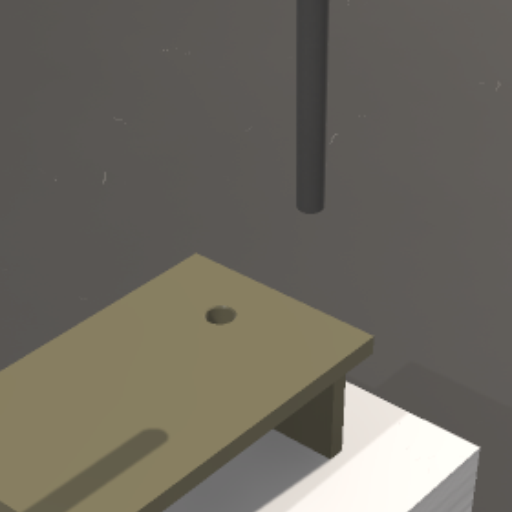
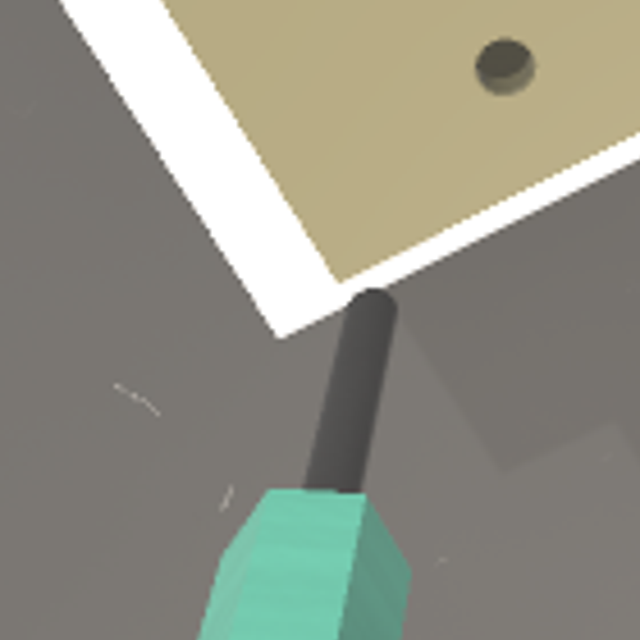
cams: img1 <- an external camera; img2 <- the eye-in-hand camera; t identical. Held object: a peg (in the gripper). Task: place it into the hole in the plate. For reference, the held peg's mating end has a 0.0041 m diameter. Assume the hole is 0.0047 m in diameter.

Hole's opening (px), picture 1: (219, 314)
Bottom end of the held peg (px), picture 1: (310, 206)
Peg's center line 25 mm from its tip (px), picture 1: (312, 48)
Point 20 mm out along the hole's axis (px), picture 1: (217, 201)
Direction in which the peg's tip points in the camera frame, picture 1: [0.01, 0.66, 0.75]
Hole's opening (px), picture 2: (504, 67)
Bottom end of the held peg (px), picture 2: (372, 310)
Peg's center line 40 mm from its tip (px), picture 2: (314, 571)
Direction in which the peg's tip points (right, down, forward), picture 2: [0.13, -0.52, 0.85]
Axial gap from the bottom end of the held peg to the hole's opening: 23.4 mm
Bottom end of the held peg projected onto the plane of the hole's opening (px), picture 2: (363, 178)
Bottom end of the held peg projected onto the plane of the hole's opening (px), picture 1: (307, 342)
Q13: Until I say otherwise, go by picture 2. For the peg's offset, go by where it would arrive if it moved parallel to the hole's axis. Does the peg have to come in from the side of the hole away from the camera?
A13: Yes
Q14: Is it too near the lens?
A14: No
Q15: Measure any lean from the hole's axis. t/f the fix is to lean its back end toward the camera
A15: false
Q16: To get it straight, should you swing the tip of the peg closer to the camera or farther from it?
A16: closer
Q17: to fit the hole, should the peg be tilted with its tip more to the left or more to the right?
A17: left
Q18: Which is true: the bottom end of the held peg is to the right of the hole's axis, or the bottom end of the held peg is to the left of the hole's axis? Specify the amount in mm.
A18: Left, 12.8 mm
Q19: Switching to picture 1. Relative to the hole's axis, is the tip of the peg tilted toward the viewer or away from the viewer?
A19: Away
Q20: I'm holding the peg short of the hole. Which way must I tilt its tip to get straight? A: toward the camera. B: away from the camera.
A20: A
